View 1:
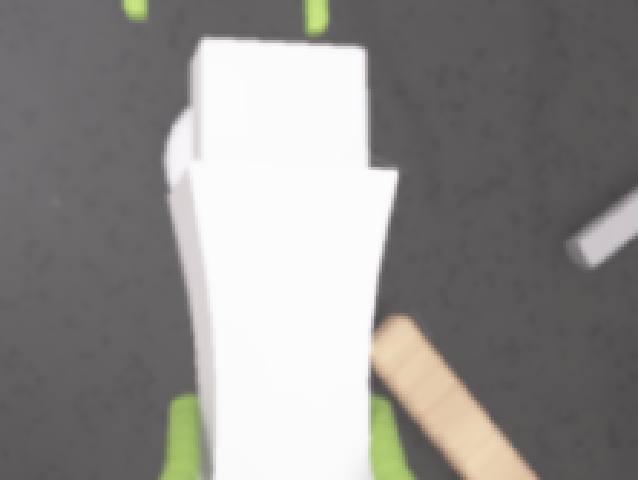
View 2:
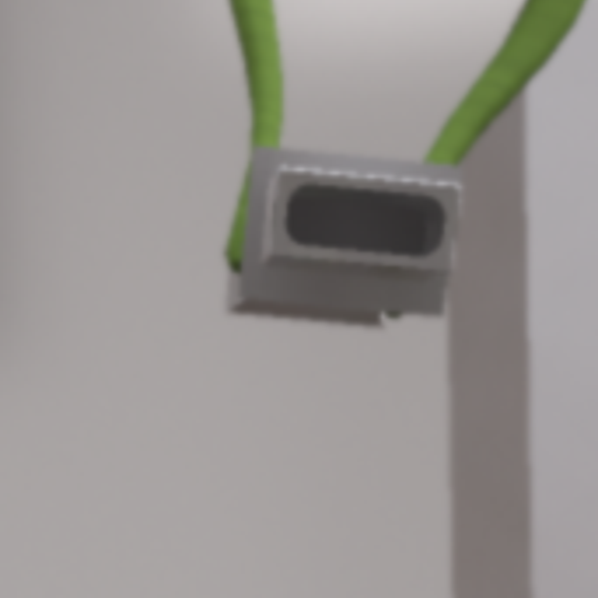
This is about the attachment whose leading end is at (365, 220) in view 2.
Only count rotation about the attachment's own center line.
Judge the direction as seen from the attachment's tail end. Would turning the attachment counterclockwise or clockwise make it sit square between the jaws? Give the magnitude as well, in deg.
counterclockwise, 10°
